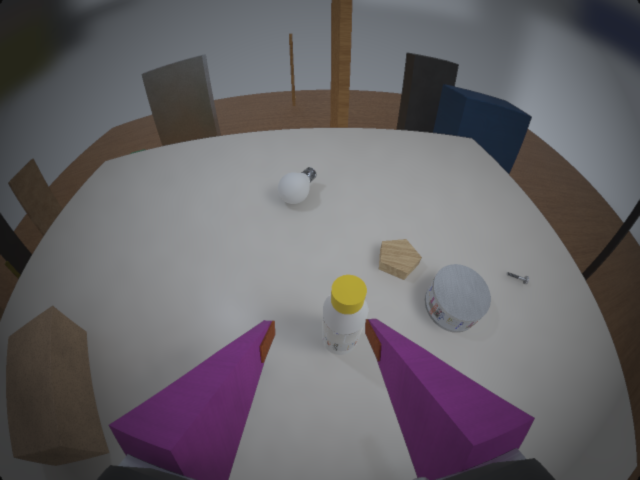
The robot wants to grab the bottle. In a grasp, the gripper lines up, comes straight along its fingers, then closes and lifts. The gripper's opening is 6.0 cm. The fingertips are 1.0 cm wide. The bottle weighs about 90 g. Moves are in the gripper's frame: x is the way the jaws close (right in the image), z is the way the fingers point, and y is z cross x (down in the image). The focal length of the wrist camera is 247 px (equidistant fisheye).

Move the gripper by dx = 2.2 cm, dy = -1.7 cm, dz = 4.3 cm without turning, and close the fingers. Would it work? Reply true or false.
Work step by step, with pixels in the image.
Open fingertips: [309, 288] and [382, 286]
Their height above the table: 10.5 cm
Way in: clear.
The fingers overlap it by 1.6 cm from their tips.
Width at the pads: 2.7 cm
Once gripped, the pads press on it head-on.
Weight: about 90 g
Center of mass: [343, 321]
The pads can hold that.
Answer: true
